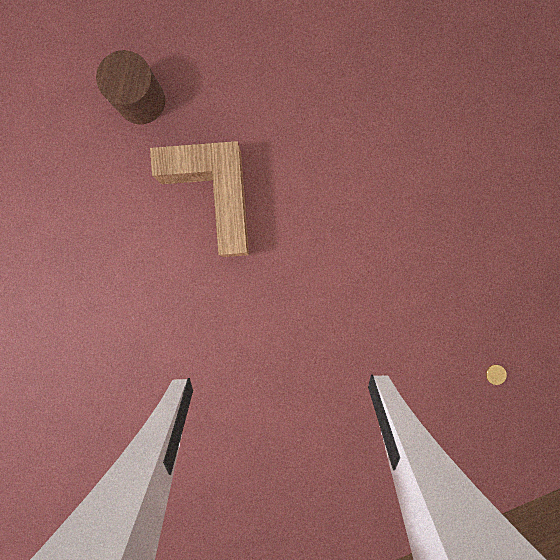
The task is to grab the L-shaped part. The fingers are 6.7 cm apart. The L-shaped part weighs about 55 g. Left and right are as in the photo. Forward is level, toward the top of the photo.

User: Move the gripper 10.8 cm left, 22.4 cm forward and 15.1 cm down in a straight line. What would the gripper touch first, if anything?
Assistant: The cylinder
